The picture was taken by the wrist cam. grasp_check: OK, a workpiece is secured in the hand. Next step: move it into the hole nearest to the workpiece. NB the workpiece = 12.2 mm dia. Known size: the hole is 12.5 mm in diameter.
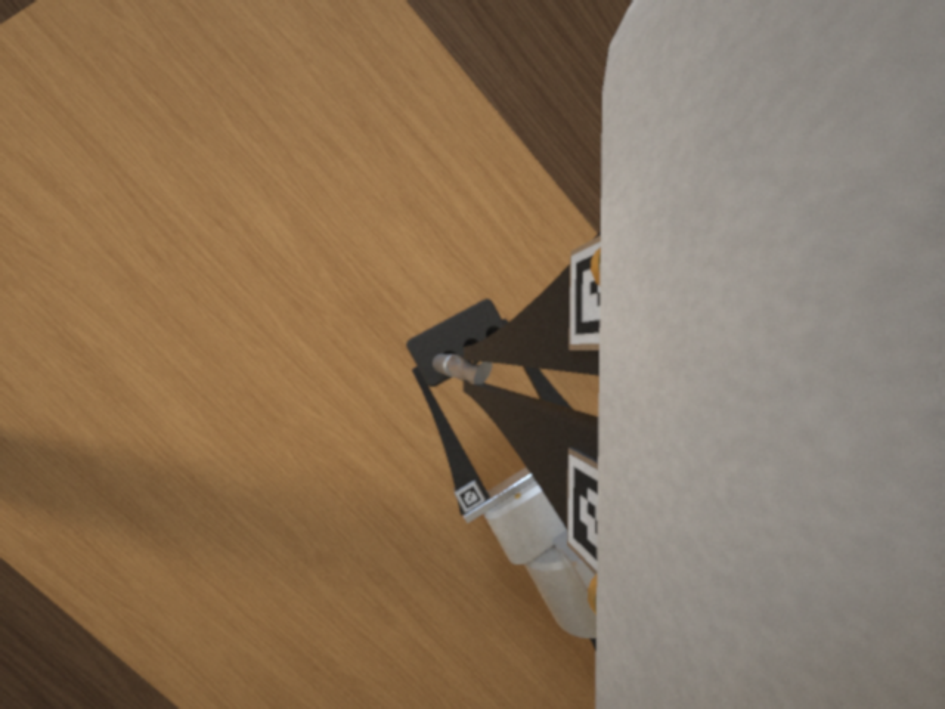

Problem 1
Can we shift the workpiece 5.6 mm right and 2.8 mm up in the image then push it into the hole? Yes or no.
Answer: No. Tilt the workpiece's back end 8 deg left and 3 deg up in the image, pivoting on its leading end. Then make that move, and push it straight in.
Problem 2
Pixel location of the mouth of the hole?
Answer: (449, 359)
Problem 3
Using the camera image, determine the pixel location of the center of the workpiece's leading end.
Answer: (441, 363)
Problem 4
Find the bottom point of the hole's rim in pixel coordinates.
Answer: (449, 368)
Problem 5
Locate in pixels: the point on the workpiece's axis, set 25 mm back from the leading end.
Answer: (448, 364)
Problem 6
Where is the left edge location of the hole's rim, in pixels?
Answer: (440, 359)
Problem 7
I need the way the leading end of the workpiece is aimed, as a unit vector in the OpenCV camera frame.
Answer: [-0.26, -0.01, 0.97]
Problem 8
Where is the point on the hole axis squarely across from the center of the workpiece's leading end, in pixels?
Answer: (449, 359)
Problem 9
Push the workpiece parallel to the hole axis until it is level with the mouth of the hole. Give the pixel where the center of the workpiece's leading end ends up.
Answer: (441, 363)
